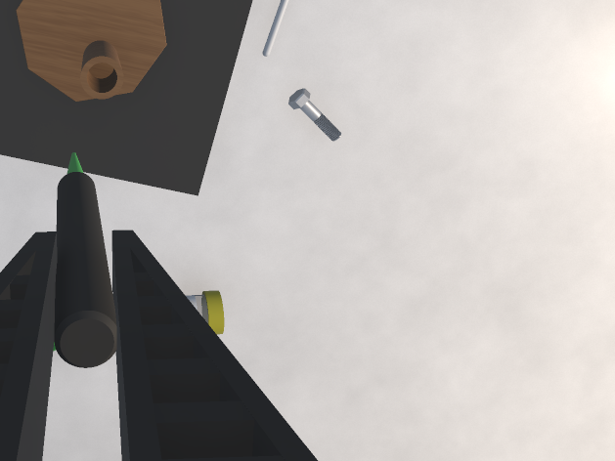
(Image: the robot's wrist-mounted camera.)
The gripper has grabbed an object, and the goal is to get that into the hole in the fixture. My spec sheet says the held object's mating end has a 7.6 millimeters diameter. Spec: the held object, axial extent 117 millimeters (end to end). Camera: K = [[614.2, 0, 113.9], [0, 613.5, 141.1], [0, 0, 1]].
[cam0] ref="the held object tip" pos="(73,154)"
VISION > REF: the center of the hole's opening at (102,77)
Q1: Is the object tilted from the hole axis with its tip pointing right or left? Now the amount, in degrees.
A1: 3° left
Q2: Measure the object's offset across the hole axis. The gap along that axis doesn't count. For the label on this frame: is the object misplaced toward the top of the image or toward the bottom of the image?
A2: Bottom
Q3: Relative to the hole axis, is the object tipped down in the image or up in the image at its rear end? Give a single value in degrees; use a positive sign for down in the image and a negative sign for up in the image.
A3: 0
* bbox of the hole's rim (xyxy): [86, 62, 117, 92]
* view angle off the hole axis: 9°
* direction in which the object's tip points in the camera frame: [-0.08, -0.26, 0.96]
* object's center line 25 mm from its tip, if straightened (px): (71,176)
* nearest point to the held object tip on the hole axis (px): (103,95)
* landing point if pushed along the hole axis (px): (76,128)
